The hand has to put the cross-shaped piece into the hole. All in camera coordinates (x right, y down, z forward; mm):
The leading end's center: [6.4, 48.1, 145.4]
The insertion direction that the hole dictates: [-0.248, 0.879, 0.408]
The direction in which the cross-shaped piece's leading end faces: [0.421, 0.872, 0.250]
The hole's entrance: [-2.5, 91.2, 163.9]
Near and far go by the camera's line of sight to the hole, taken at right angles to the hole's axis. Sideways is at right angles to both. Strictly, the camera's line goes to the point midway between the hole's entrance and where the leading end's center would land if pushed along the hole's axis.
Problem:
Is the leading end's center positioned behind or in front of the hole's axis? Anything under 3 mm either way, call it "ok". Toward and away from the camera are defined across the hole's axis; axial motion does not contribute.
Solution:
ok

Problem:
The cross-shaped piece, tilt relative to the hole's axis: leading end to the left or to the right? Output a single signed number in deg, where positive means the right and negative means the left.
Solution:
40

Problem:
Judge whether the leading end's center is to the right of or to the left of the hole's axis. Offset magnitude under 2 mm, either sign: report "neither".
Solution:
Left
